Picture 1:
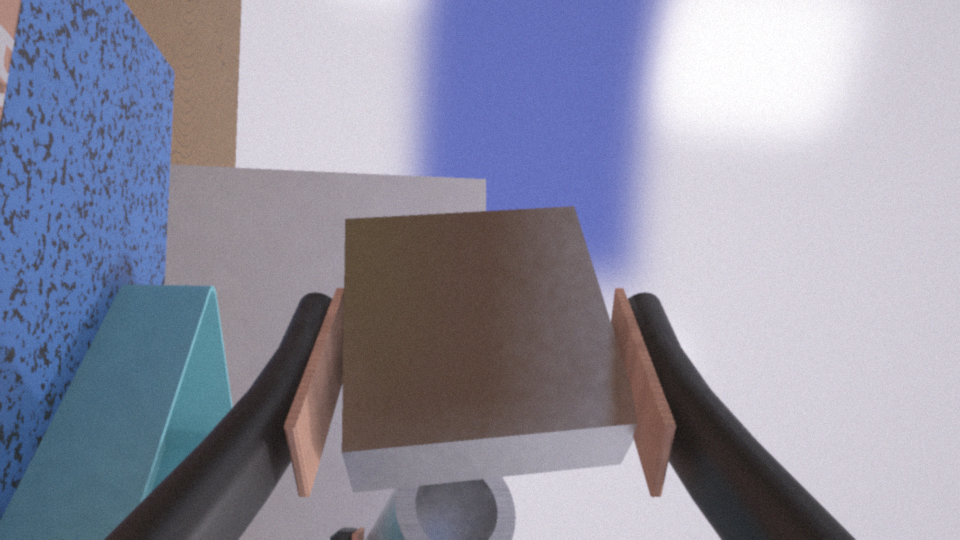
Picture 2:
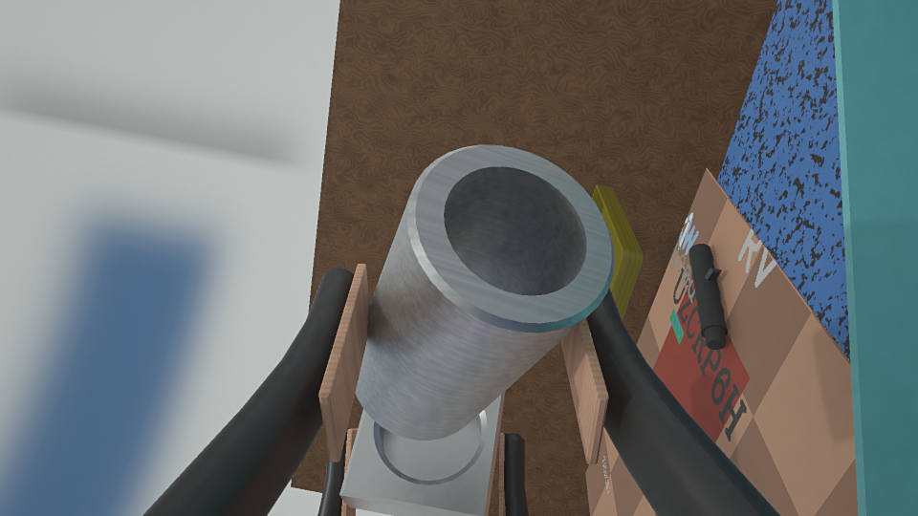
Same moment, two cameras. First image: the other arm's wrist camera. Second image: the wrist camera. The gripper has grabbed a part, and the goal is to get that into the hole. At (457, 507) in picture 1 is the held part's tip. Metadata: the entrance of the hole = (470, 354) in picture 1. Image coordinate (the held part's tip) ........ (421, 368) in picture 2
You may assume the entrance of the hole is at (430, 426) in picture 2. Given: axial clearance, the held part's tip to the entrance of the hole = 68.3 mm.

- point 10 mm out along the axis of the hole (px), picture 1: (468, 377)
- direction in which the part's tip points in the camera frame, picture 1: [0.33, -0.65, -0.68]

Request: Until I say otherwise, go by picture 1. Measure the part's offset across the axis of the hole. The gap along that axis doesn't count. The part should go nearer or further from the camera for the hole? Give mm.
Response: Further, 8.9 mm.

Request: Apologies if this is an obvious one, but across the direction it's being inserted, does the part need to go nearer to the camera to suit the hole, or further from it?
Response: further
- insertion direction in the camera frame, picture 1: [0.05, -0.64, -0.76]
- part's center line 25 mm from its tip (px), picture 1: (433, 537)

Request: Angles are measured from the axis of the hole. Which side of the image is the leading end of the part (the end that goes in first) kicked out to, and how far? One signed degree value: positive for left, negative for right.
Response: -17°

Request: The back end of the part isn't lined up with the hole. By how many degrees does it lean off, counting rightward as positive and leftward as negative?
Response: -17°

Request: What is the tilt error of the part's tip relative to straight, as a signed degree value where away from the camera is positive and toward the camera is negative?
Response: +4°
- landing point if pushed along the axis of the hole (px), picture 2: (432, 451)
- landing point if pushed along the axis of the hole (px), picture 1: (463, 390)
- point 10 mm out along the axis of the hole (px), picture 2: (429, 416)
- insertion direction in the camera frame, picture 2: [0.00, 0.57, 0.82]

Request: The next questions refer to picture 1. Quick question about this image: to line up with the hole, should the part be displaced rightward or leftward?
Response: It should be displaced rightward.

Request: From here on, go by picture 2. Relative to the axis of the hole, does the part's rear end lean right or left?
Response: right
